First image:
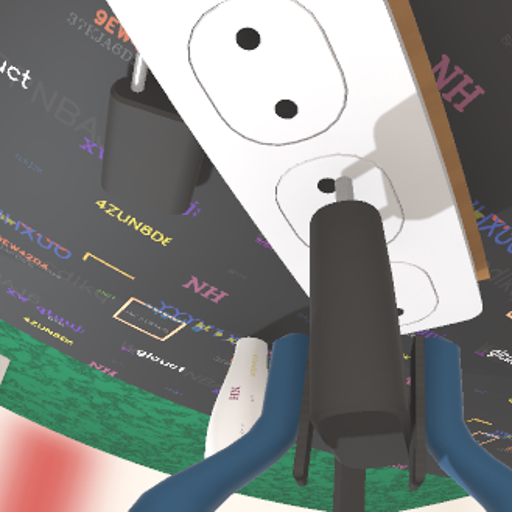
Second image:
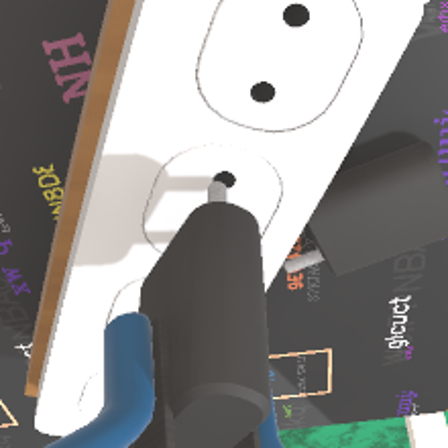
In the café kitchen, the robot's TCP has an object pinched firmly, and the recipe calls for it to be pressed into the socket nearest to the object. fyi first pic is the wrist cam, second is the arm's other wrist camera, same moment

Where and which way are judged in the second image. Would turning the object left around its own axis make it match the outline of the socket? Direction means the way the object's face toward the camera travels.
yes

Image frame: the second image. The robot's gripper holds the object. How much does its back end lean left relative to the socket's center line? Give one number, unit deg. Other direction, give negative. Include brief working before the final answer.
Tip at (197, 215)
50 mm back along its center line: (194, 387)
If it were straight, that would be at (209, 389)
The difference has a component of 14.8 px left
At about 5.27 px/mm, that's 14.8 / 5.27 = 2.8 mm
Its back end leans asin(2.8 / 50) = 3° that way, so its tip points right
So: 3

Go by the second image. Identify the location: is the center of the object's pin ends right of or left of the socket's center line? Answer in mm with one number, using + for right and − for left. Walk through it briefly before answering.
Tip at (197, 215), socket at (211, 209)
Gap along the axis ≈ 1.5 mm
Pushed straight in, it lands at (197, 210)
Its miss has a component of 13.6 px left
Scale that way ≈ 4.15 px/mm
Offset = 13.6 / 4.15 = 3.3 mm
So: -3.3

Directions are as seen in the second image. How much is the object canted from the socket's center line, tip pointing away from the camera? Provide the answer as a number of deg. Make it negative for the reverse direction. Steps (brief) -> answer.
If it were straight, the object would be seen about 41° from end-on
It's seen about 40° from end-on
Its back end leans 41 - 40 = 1° towards the camera, so its tip points away from the camera
So: 1

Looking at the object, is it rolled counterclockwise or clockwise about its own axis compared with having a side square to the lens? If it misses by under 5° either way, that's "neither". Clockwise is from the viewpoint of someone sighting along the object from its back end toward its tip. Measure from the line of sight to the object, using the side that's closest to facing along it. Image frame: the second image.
clockwise

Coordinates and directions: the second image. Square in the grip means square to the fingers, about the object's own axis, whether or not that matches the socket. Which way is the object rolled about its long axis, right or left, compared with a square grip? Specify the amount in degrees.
10° left
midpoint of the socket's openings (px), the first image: (341, 210)
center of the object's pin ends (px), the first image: (350, 208)
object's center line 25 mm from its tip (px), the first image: (356, 285)
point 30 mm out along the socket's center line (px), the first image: (339, 305)
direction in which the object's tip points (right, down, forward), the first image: [0.01, -0.58, 0.81]
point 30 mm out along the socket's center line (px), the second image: (219, 303)
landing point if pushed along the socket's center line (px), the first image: (350, 204)

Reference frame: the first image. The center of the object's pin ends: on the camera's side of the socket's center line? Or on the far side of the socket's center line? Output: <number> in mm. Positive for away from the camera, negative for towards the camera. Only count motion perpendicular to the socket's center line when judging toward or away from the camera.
-2.2

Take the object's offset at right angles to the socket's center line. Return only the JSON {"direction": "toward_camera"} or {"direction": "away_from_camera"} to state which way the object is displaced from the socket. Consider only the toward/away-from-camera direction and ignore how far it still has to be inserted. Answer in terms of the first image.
{"direction": "toward_camera"}

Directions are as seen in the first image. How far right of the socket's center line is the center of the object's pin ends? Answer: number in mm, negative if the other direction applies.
2.4
